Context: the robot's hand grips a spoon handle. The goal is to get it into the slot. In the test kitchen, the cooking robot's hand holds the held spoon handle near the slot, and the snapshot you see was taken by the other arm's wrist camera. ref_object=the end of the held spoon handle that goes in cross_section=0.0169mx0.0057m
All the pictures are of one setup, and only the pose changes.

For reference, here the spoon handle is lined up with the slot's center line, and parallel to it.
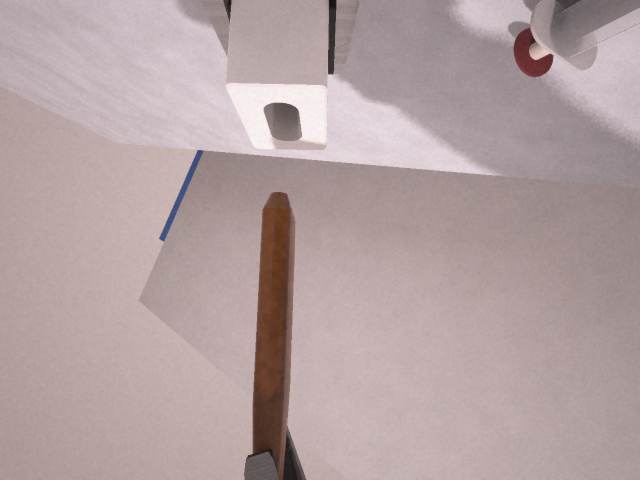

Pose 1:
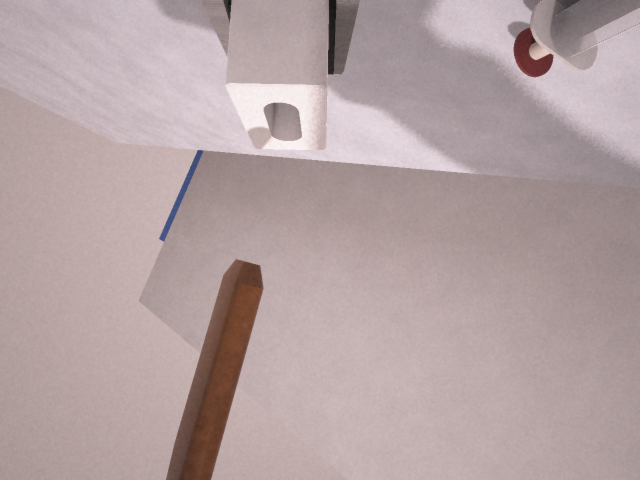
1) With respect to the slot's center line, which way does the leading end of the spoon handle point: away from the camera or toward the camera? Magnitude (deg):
Toward, 5°
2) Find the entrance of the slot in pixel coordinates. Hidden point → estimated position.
(284, 123)
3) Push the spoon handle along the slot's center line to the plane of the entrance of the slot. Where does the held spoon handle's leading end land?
(255, 122)

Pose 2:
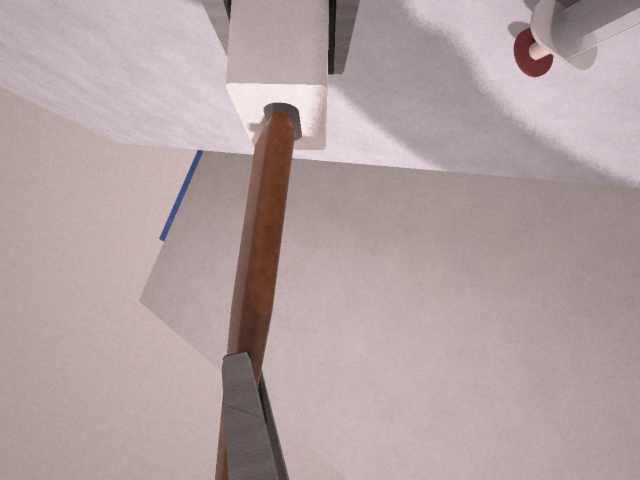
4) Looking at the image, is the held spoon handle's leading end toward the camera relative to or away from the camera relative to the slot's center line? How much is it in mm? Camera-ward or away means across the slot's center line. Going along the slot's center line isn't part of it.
Toward, 2.0 mm
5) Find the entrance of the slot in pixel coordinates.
(284, 123)
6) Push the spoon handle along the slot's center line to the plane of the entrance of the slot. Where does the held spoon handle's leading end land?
(276, 119)

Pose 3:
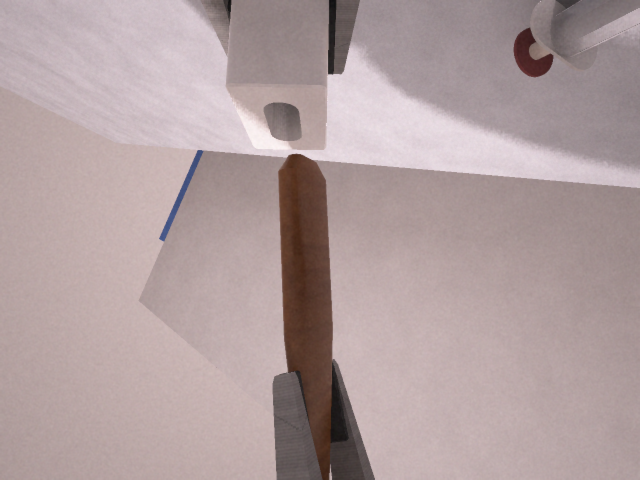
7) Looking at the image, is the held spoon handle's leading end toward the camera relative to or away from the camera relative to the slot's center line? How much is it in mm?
Away, 4.7 mm
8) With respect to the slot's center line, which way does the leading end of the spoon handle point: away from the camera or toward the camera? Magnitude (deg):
Toward, 4°
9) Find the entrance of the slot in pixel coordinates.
(284, 123)
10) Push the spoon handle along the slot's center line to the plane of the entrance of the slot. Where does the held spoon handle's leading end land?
(303, 134)

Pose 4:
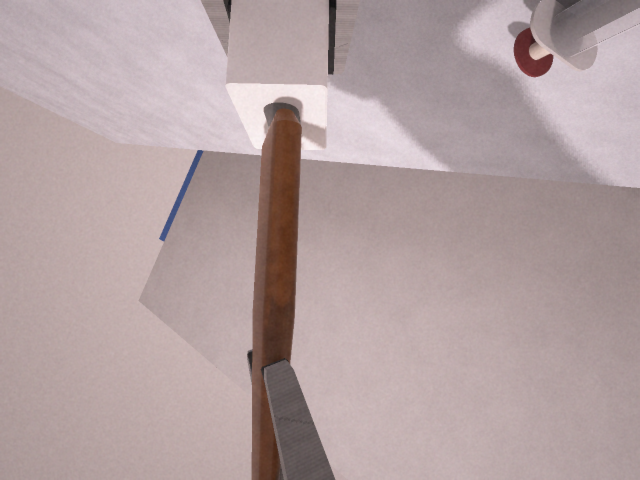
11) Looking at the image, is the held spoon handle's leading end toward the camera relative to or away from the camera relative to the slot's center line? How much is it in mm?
Toward, 4.8 mm
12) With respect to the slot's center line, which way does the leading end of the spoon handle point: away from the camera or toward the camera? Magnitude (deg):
0°
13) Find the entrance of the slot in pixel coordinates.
(284, 123)
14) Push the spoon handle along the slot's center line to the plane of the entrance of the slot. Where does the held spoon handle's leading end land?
(281, 113)

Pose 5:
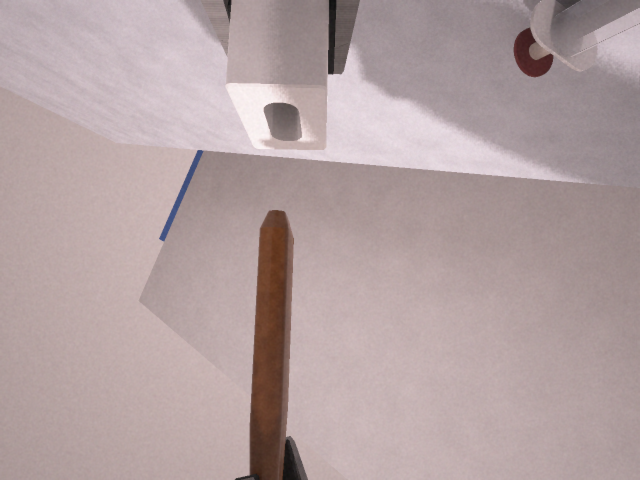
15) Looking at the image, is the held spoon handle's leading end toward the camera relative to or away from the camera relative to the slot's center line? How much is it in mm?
Toward, 0.5 mm
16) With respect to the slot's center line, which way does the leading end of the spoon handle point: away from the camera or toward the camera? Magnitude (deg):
0°
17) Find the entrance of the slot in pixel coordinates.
(284, 123)
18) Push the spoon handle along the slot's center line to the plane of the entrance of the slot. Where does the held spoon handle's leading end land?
(282, 122)

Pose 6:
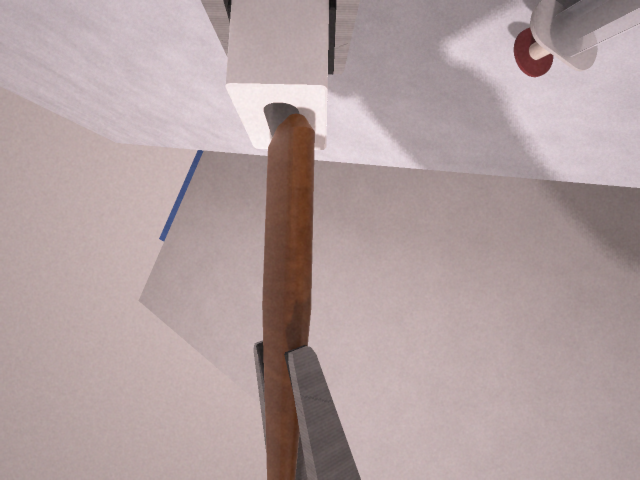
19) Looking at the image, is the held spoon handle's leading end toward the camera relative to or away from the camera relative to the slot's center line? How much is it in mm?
Toward, 1.5 mm
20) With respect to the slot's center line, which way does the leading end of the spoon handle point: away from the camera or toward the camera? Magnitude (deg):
Toward, 3°
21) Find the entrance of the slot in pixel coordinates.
(284, 123)
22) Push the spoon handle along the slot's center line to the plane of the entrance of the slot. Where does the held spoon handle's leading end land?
(290, 121)

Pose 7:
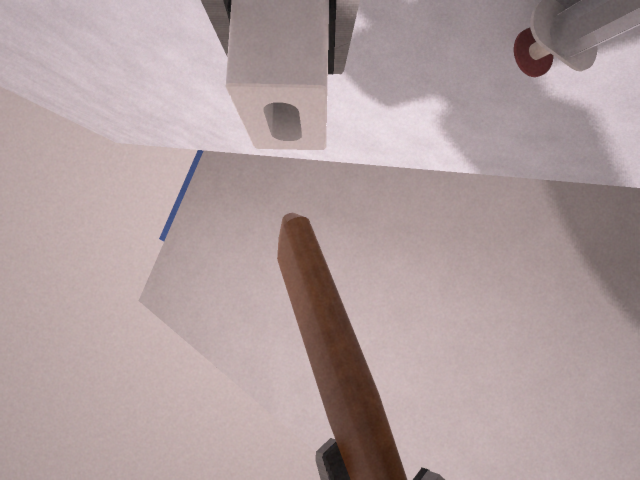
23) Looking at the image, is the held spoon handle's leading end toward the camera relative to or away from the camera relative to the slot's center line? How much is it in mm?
Away, 4.9 mm
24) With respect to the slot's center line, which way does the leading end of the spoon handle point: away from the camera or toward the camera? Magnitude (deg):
Away, 27°
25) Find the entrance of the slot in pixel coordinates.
(284, 123)
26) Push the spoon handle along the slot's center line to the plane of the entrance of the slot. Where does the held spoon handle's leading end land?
(291, 133)
